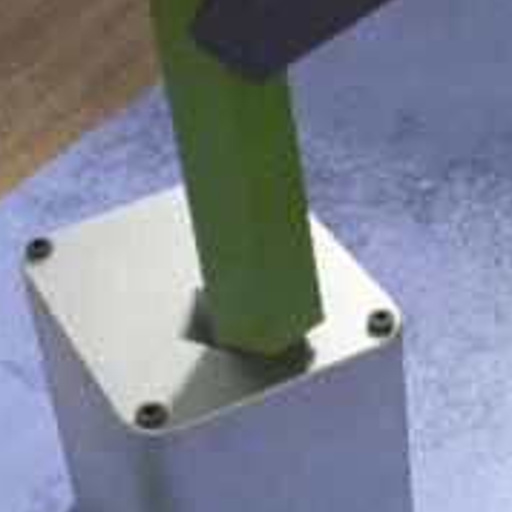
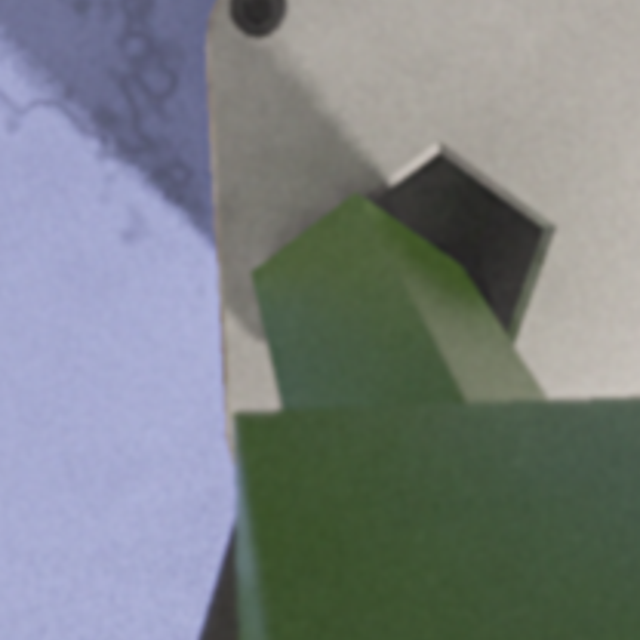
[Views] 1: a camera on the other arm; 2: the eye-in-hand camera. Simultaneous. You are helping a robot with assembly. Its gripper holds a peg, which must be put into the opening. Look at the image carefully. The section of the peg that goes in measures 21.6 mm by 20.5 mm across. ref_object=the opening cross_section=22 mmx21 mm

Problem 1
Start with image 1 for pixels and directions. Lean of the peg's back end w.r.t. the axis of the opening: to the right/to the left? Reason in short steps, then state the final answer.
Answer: Tip at x=267, y=321
50 mm back along its center line: x=228, y=92
If it were straight, that would be at x=241, y=106
The difference has a component of 11.5 px to the left
At about 5.66 px/mm, that's 11.5 / 5.66 = 2.0 mm
Its back end leans asin(2.0 / 50) = 2° that way, so its tip points to the right
Answer: left
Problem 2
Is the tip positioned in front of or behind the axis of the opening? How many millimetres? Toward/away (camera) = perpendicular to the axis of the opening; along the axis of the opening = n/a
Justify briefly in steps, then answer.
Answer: Image 1: tip at x=267, y=321, opening at x=236, y=314
Image 2: tip at x=356, y=302, opening at x=438, y=265
Let g be the gap along the axis, d the offset away from image 1's camera, and s the offset to the right in image 1
s ≈ 5.8 mm
In image 1 it looks -2.2 mm out along the axis: 0.77 g + 0.64 d - 0.01 s = -2.2
In image 2 it looks -8.9 mm across the axis (right is positive): 0.87 d - 0.49 s = -8.9
Solving: g = 3.0 mm, d = -7.0 mm
Answer: in front, 7.0 mm
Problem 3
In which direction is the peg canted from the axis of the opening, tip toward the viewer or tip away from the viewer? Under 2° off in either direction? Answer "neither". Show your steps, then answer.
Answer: If it were straight, the peg would be seen about 50° from end-on
It's seen about 56° from end-on
Its back end leans 56 - 50 = 6° away from the viewer, so its tip points toward the viewer
Answer: toward
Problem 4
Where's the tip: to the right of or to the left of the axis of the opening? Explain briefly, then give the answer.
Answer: Tip at x=267, y=321, opening at x=236, y=314
Gap along the axis ≈ 3.1 mm
Pushed straight in, it lands at x=269, y=333
Its miss has a component of 30.0 px to the right
Scale that way ≈ 5.12 px/mm
Offset = 30.0 / 5.12 = 5.9 mm
Answer: right
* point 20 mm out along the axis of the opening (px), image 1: x=225, y=235
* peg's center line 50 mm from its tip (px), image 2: x=428, y=474
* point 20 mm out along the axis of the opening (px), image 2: x=445, y=318
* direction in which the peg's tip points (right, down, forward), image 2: [-0.12, -0.41, 0.90]
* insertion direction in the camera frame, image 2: [0.00, -0.41, 0.91]
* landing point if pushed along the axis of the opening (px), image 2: x=356, y=294
